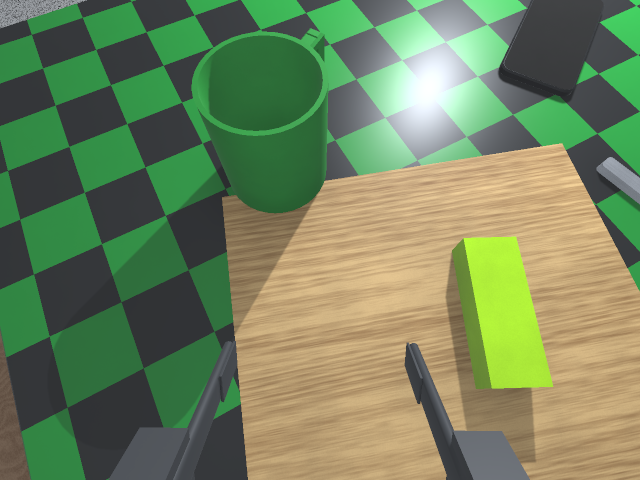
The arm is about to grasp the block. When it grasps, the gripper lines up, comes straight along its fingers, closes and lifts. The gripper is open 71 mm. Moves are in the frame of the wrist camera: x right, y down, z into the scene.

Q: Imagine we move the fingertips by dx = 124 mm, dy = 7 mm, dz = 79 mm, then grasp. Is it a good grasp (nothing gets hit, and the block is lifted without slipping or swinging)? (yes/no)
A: no

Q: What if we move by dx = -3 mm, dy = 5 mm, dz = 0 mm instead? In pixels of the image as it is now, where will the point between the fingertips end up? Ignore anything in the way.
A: [314, 364]

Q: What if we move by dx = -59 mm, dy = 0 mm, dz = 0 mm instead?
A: [181, 353]
